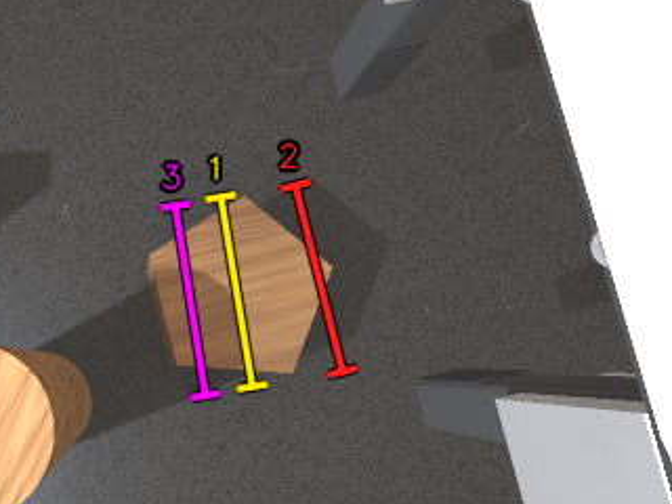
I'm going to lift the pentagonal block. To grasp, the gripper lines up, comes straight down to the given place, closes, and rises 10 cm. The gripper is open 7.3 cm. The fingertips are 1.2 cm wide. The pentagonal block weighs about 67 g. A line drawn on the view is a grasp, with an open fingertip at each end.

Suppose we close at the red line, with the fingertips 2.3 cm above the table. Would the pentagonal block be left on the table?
Yes.
